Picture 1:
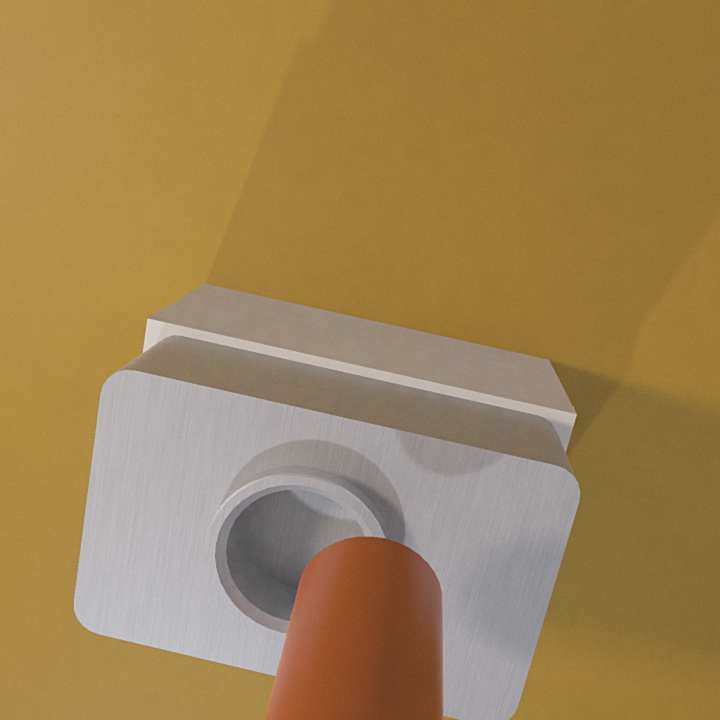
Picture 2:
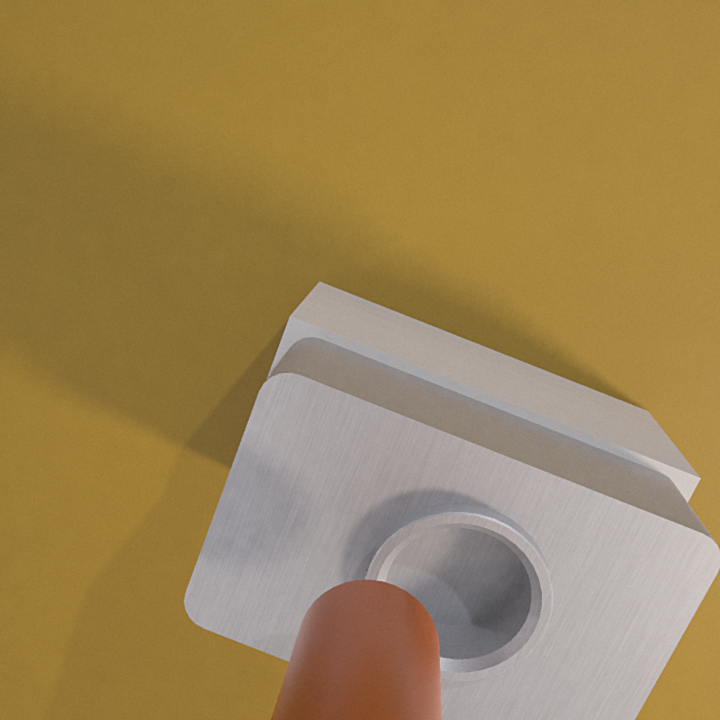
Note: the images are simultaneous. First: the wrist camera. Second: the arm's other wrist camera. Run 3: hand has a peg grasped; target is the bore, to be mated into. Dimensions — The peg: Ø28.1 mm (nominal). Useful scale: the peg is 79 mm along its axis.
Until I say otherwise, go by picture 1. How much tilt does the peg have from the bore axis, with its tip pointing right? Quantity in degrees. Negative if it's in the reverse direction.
-2

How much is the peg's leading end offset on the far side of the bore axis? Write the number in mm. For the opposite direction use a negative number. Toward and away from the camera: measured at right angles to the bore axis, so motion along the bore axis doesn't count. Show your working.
Picture 1: tip at (370, 592), bore at (296, 561)
Picture 2: tip at (368, 642), bore at (457, 599)
Let g be the gap along the axis, d the offset away from picture 1's camera, and s the offset to the right in picture 1
s ≈ 16.5 mm
In picture 1 it looks 1.0 mm out along the axis: 0.49 g + 0.87 d - 0.08 s = 1.0
In picture 2 it looks 8.0 mm out along the axis: 0.5 g - 0.78 d - 0.38 s = 8.0
Solving: g = 17.4 mm, d = -7.1 mm
Final answer: -7.1

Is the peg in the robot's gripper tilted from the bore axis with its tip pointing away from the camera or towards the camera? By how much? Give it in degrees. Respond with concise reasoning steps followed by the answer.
Tip at (370, 592)
30 mm back along its center line: (357, 704)
If it were straight, that would be at (356, 687)
The difference has a component of 17.0 px away from the camera
At about 5.3 px/mm, that's 17.0 / 5.3 = 3.2 mm
Its rear end leans asin(3.2 / 30) = 6° that way, so its tip points towards the camera
Final answer: 6° towards
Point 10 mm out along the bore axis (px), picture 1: (288, 584)
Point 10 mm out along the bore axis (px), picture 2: (458, 625)
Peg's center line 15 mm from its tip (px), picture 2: (363, 681)
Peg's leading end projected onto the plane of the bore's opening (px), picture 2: (375, 597)
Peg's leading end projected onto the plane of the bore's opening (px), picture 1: (376, 551)
